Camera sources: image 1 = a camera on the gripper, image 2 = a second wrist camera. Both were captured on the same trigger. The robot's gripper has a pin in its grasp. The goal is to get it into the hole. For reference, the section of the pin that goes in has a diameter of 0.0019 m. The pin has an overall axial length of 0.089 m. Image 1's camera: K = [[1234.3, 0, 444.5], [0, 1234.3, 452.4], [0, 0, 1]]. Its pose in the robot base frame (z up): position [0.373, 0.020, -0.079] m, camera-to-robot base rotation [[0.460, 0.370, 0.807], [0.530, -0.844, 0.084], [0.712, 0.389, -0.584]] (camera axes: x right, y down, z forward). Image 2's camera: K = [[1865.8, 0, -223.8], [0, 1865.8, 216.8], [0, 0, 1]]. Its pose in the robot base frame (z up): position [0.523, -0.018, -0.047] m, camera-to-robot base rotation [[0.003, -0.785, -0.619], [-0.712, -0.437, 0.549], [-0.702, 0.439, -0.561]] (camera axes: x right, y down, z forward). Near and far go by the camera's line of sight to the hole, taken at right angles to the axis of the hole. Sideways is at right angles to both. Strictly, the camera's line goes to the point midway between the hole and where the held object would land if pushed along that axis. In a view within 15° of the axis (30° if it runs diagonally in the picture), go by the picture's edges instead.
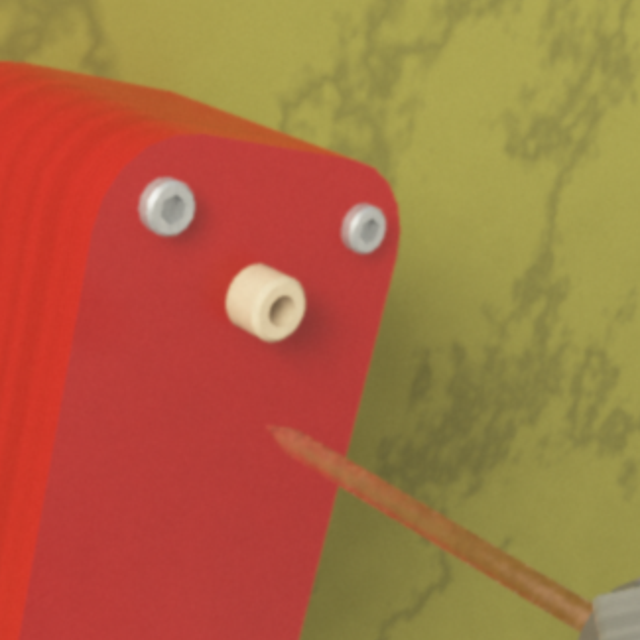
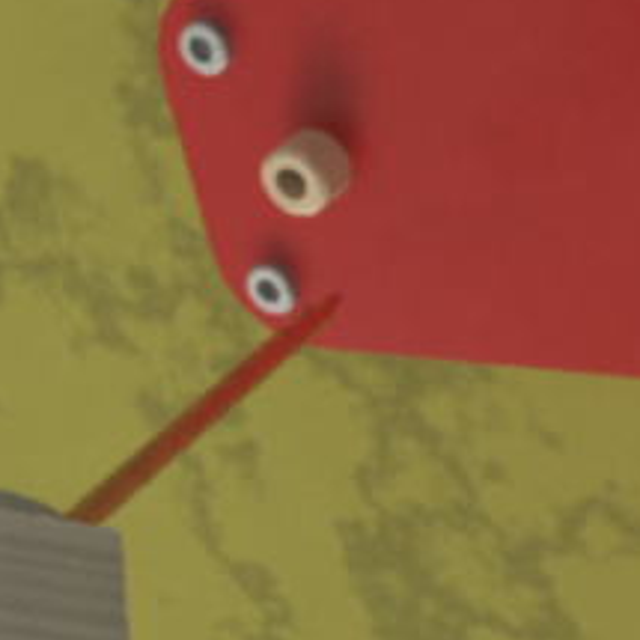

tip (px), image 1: [267, 427]
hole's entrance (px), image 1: [282, 311]
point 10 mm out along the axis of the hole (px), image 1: [367, 354]
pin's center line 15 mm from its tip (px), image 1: [408, 511]
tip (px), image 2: [341, 294]
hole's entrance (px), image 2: [291, 184]
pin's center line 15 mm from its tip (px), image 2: [216, 402]
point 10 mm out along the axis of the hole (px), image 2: [212, 246]
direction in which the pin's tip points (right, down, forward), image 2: [0.70, -0.44, 0.56]
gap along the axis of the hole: 6.7 mm
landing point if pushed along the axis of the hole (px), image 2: [391, 250]
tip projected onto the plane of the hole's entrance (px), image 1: [213, 394]

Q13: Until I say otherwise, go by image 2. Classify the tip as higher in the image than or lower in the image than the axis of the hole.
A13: lower

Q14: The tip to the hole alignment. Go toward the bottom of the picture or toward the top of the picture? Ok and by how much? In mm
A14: 8.0 mm up

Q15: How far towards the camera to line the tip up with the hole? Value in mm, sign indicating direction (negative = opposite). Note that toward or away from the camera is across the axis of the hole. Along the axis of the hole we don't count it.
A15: -2.9

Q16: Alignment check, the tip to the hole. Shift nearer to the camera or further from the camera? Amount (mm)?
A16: 2.9 mm further
